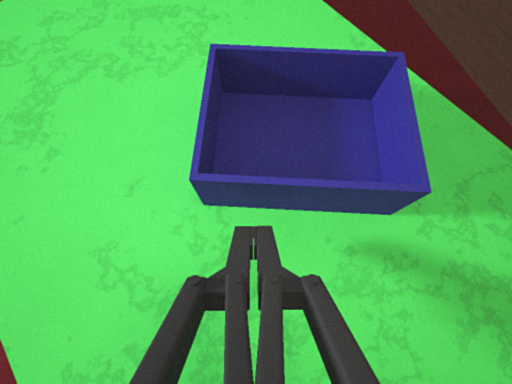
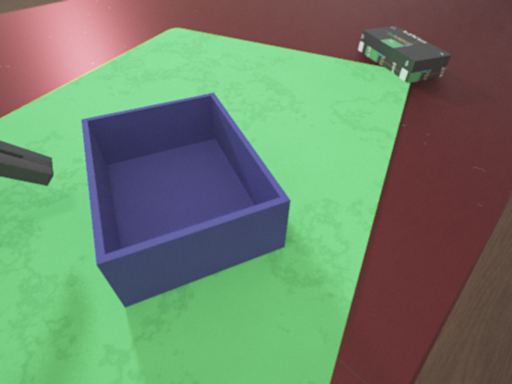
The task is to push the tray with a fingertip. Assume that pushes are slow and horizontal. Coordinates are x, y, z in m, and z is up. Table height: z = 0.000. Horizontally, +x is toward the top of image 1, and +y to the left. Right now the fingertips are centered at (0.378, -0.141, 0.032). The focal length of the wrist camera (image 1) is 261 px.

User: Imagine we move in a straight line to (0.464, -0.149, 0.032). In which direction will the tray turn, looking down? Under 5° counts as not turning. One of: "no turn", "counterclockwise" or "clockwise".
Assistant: clockwise

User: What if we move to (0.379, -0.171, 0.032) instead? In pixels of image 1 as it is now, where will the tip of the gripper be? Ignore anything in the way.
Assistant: (311, 232)

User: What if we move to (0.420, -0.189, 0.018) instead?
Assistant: (330, 171)
